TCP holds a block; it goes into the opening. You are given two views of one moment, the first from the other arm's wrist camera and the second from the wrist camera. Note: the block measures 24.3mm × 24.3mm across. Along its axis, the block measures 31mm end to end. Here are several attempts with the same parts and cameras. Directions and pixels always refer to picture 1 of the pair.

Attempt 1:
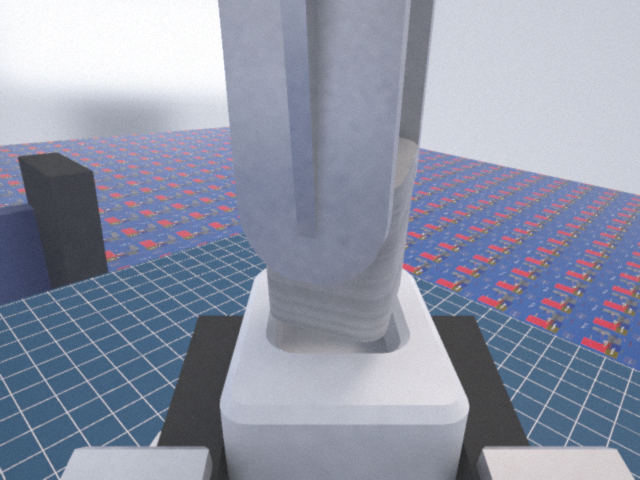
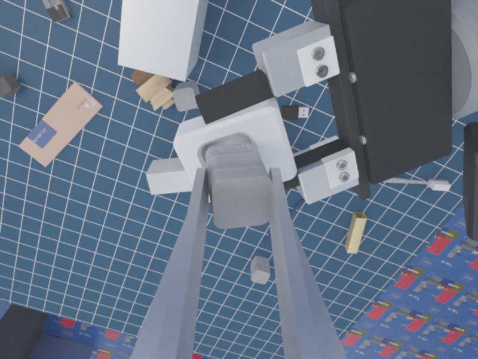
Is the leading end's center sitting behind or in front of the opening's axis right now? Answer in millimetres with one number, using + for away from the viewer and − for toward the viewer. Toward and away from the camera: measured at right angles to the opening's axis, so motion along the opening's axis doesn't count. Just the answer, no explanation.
0
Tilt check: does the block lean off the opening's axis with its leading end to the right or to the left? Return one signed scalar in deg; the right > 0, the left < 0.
0
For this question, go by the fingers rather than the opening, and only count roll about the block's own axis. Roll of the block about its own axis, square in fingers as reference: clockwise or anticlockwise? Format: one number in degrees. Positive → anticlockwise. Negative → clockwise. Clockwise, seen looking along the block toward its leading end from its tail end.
0
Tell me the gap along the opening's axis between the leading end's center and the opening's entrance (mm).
5

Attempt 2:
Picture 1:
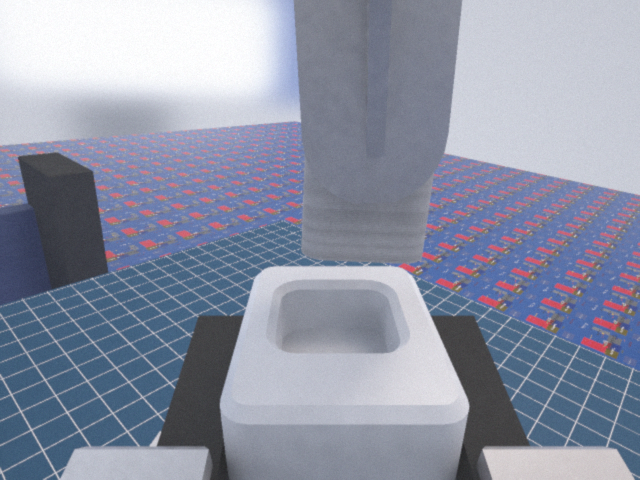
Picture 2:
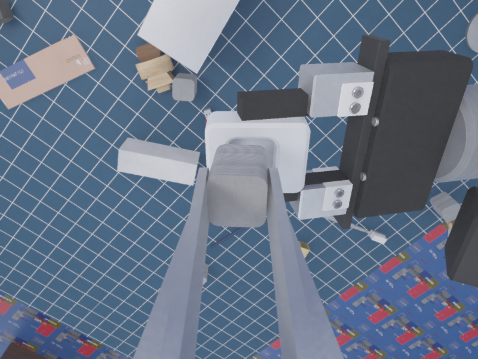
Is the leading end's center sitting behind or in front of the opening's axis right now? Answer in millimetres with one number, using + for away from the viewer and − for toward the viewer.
6
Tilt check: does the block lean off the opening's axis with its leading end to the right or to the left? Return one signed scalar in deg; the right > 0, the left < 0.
-2
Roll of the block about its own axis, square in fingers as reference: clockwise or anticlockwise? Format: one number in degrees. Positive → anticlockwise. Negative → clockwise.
0
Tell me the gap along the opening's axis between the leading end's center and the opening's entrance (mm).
14

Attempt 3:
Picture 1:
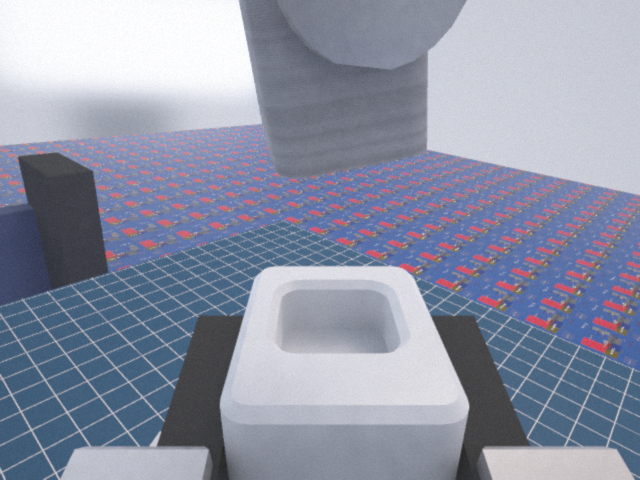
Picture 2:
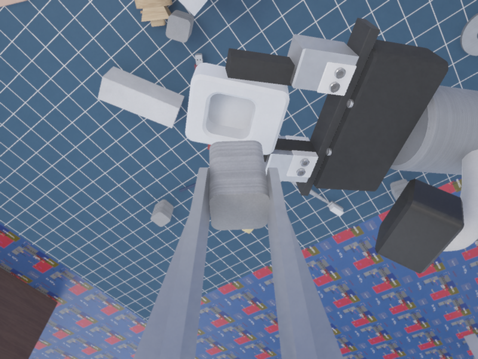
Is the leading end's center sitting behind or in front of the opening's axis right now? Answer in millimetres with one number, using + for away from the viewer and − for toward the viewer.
-6
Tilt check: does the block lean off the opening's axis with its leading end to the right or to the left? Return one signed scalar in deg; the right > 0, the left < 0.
7
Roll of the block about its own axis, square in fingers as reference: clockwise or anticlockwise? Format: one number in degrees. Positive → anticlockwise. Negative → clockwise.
0
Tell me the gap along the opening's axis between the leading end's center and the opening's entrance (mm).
37

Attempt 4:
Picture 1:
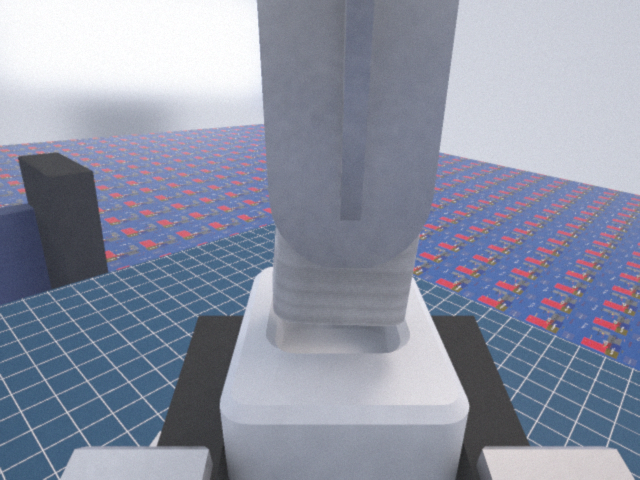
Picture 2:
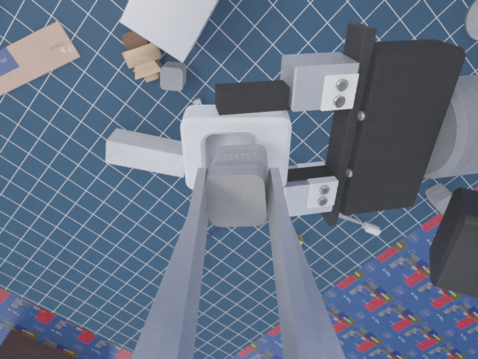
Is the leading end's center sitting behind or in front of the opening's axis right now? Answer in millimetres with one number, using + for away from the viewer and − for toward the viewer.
-6
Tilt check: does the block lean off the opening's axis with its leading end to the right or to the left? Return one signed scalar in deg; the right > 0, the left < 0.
-5
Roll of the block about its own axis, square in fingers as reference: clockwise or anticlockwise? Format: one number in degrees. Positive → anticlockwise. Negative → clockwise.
6
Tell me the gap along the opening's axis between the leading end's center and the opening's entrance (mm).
8

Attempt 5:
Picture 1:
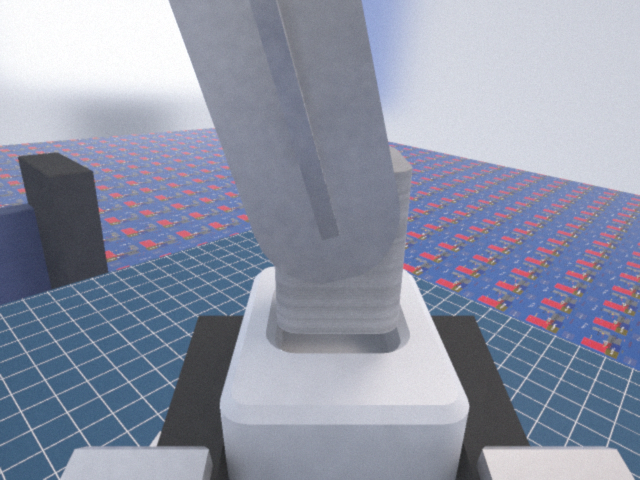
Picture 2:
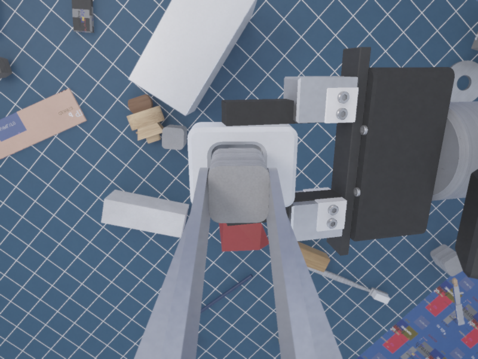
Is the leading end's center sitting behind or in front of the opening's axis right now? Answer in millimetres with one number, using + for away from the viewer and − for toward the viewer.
0
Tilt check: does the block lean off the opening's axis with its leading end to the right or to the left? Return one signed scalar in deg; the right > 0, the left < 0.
0
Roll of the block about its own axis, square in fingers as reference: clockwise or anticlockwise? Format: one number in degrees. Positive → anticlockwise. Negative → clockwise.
0
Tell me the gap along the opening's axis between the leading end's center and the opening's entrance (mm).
3

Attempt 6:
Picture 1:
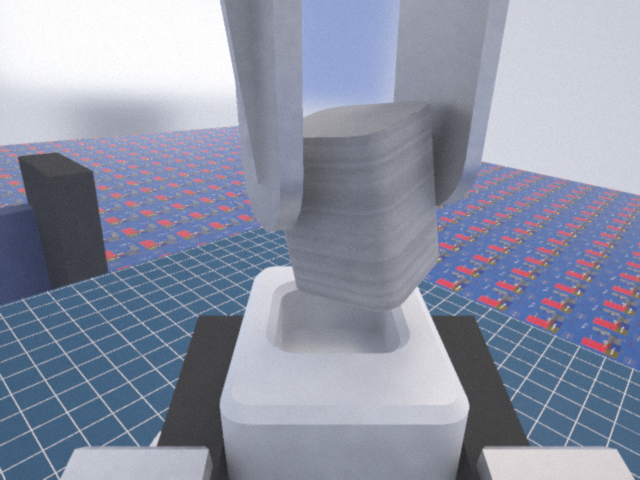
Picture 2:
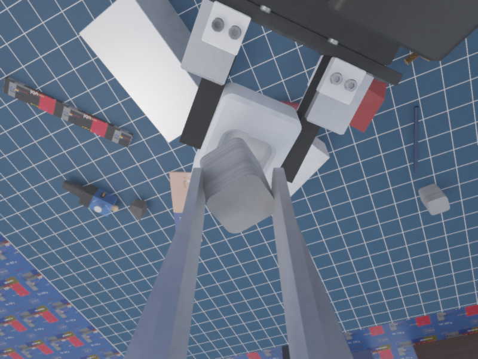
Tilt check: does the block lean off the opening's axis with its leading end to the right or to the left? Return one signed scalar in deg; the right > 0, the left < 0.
10
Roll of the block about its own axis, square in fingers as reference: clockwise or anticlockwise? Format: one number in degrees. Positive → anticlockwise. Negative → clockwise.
30
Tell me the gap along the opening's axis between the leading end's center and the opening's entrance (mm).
10
